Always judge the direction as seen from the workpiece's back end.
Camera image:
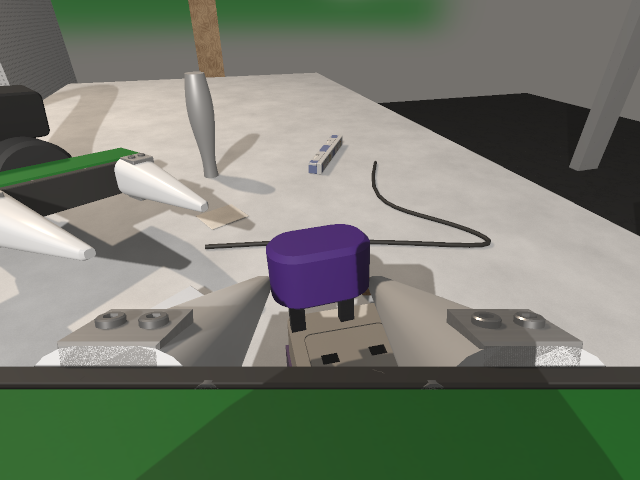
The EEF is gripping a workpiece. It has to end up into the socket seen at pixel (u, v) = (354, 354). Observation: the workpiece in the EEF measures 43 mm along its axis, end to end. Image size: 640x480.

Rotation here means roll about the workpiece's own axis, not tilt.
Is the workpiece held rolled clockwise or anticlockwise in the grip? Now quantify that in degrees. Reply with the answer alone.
anticlockwise, 15°

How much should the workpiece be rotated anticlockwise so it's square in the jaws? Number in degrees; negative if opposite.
-15

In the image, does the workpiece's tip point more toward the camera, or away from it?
away
